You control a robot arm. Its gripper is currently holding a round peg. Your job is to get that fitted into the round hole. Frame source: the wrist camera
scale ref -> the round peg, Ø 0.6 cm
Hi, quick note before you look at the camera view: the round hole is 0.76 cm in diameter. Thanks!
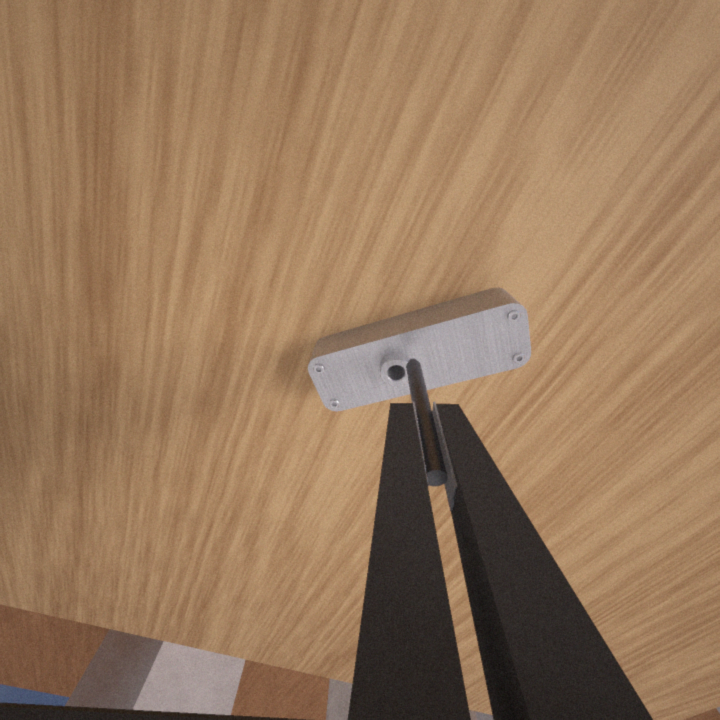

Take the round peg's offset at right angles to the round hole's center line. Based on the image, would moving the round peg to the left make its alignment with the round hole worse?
No
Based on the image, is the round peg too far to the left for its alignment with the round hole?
No
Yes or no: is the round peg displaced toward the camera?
Yes
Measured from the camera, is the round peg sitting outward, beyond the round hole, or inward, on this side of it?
Inward
